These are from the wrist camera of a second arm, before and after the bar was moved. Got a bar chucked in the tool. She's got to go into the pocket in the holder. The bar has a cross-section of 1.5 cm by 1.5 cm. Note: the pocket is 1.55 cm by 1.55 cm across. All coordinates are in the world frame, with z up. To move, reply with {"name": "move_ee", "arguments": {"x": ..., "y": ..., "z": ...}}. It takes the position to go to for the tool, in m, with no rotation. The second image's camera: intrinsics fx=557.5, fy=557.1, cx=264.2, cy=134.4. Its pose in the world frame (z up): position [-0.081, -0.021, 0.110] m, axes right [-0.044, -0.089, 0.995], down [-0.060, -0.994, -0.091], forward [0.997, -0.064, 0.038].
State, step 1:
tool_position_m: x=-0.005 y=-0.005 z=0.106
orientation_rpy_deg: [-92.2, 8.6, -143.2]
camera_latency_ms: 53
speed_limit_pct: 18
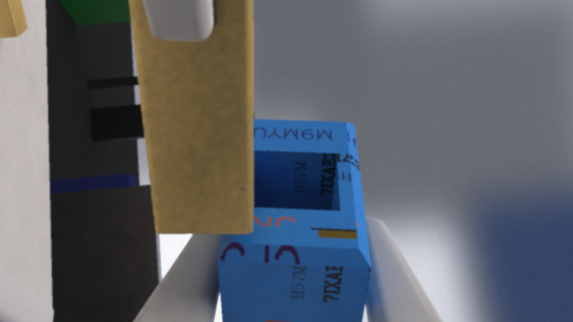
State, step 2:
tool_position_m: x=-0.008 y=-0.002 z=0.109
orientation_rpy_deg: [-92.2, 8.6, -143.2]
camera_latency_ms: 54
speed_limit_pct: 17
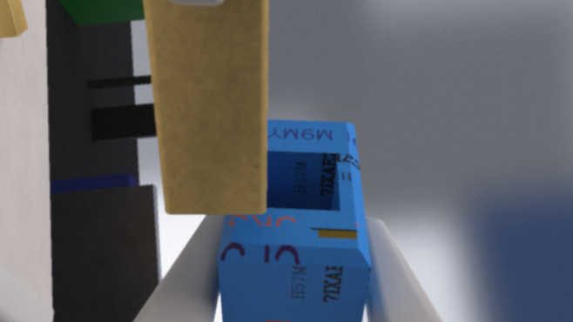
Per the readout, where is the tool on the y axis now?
-0.002 m
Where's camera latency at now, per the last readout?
54 ms
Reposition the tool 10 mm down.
{"name": "move_ee", "arguments": {"x": -0.008, "y": -0.002, "z": 0.099}}
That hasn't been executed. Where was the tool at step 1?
x=-0.005 y=-0.005 z=0.106
